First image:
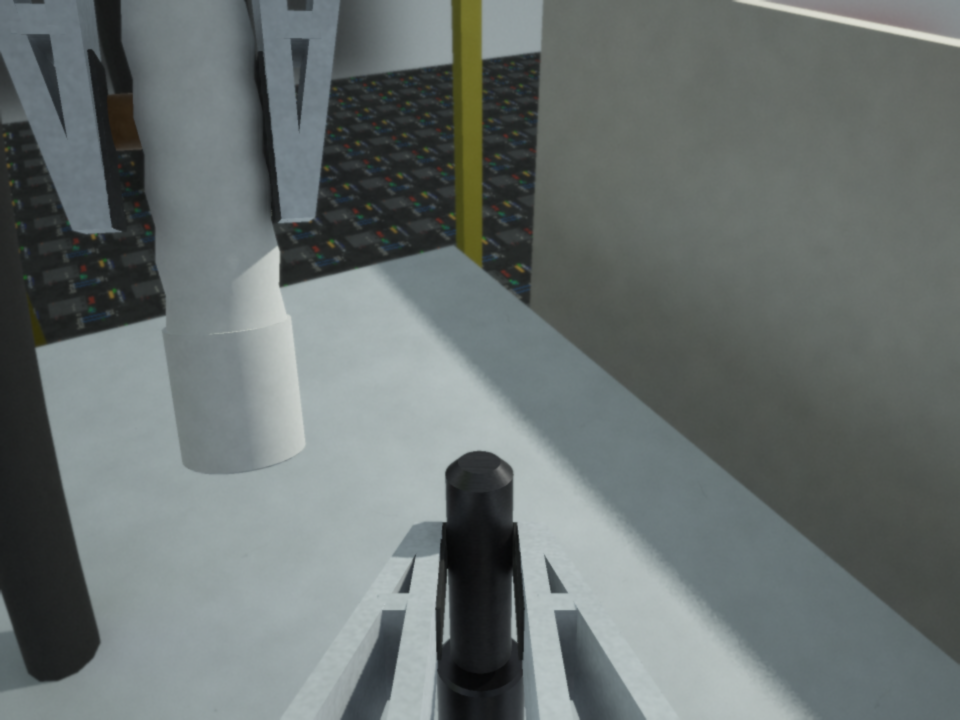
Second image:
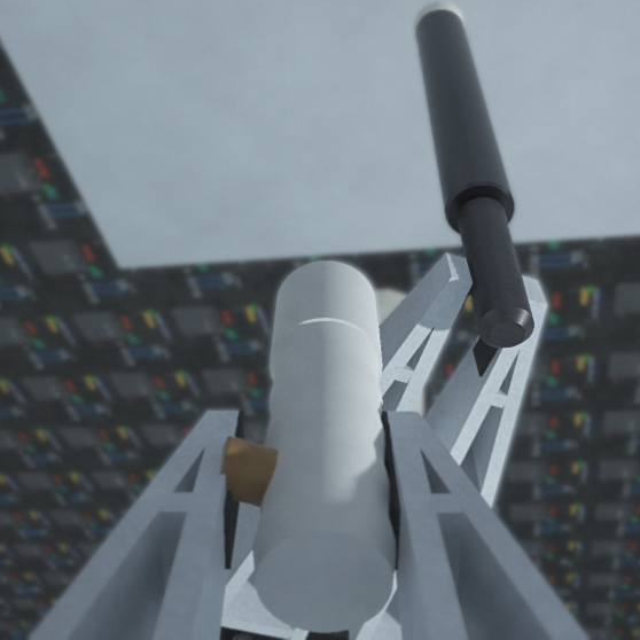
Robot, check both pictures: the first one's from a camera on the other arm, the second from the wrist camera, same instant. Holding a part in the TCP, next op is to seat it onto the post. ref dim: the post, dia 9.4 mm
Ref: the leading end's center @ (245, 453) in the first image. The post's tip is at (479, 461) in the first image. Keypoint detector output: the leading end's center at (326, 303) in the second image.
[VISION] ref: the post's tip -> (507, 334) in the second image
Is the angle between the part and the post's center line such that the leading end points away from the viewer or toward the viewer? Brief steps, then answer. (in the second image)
Leading end at (326, 303)
50 mm back along its center line: (324, 545)
If it were straight, that would be at (317, 606)
The difference has a component of 53.1 px toward the viewer
At about 5.58 px/mm, that's 53.1 / 5.58 = 9.5 mm
Its back end leans asin(9.5 / 50) = 11° that way, so its leading end points away from the viewer
So: Away

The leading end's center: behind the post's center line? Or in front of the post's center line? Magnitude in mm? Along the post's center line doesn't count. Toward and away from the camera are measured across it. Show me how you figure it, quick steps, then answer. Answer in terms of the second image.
The second image: leading end at (326, 303), post at (507, 334)
The first image: leading end at (245, 453), post at (479, 461)
Let g be the gap along the axis, d the offset away from the second image's camera, and s the offset to the right in the second image
s ≈ -28.2 mm
In the second image it looks -10.0 mm out along the axis: 0.69 g + 0.71 d + 0.1 s = -10.0
In the first image it looks 1.4 mm out along the axis: 0.85 g - 0.47 d + 0.24 s = 1.4
Solving: g = 2.6 mm, d = -12.7 mm
So: 12.7 mm in front

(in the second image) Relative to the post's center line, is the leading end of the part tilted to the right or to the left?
Left
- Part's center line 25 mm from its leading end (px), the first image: (219, 262)
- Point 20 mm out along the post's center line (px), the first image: (478, 323)
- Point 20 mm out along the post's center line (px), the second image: (528, 429)
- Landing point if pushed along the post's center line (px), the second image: (326, 292)
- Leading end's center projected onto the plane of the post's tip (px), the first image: (248, 470)
